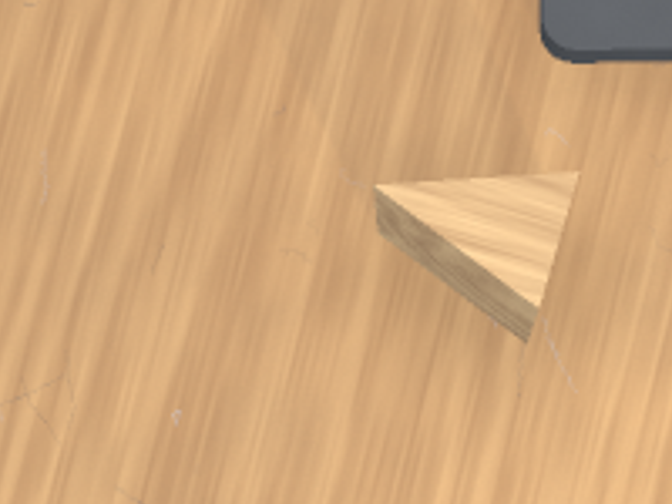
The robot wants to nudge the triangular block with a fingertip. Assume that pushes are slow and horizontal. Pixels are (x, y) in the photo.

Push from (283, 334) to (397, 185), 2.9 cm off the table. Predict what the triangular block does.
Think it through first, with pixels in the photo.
In the photo, it goes mostly up.
The center of mass is at (493, 245). Projected to the push's height, it's at (494, 235).
The push's line passes left of the center of mass.
Pushing up, left of the center of mass, turns it clockwise.
Answer: It slides, and turns clockwise by about 20° (seen from above).
